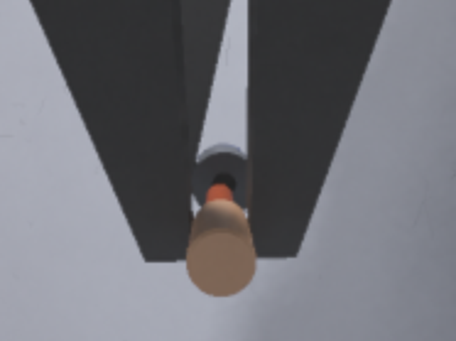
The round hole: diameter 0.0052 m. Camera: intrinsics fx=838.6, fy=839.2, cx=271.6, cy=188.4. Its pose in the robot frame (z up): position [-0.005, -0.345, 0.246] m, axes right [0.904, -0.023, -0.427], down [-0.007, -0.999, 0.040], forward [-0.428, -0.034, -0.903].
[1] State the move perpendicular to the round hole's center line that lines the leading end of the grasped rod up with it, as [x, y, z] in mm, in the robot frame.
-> [1.0, 0.0, -0.5]

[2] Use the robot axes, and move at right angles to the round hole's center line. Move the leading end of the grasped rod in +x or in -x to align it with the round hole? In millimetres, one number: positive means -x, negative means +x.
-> -1

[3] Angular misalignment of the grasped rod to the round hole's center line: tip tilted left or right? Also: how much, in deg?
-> 0 degrees

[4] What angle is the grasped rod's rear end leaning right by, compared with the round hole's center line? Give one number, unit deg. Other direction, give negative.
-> 0

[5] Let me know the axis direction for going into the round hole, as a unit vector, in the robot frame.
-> [-0.48, 0.08, -0.87]
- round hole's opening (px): (224, 184)
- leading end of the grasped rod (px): (219, 197)
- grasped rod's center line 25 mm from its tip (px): (220, 216)
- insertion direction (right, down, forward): [-0.07, -0.12, 0.99]
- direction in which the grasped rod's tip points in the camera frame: [-0.07, -0.12, 0.99]
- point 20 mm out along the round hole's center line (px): (225, 196)
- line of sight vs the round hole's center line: 6 degrees
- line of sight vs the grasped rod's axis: 7 degrees
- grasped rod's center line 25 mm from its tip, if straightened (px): (220, 216)
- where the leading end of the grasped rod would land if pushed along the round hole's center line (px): (219, 184)
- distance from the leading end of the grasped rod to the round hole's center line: 1 mm
